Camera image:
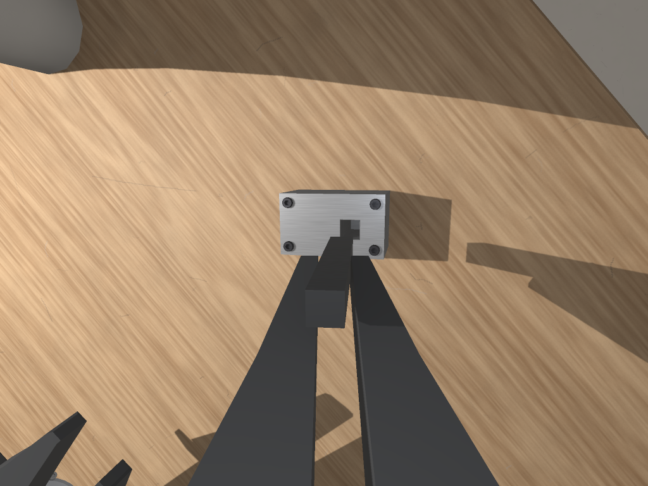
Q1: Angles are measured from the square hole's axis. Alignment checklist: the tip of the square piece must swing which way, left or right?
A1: right
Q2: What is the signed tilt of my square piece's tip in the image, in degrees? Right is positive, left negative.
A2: -7.6°
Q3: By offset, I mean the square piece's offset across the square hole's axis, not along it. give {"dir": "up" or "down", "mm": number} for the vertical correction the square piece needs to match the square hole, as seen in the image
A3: {"dir": "up", "mm": 4}
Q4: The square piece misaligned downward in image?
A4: Yes
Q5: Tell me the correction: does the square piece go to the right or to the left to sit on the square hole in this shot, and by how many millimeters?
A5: To the left, 1 millimeter
